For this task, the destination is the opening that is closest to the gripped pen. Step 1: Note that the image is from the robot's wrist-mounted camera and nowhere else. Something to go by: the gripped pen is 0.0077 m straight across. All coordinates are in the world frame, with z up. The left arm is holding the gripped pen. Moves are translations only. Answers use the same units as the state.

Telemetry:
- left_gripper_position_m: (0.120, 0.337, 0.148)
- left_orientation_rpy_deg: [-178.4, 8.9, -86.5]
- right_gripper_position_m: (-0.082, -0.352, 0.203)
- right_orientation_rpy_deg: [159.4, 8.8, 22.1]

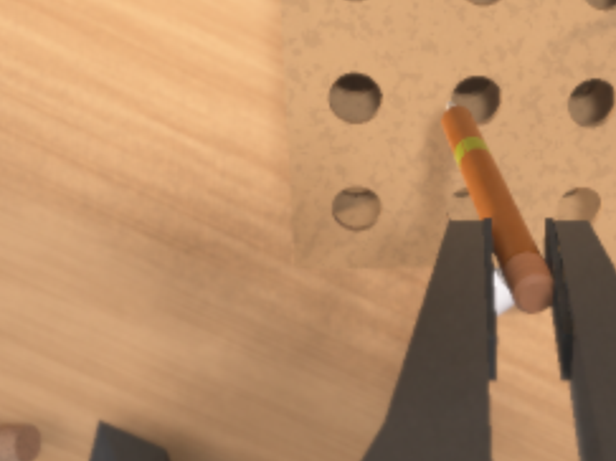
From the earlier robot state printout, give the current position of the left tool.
(0.120, 0.337, 0.148)
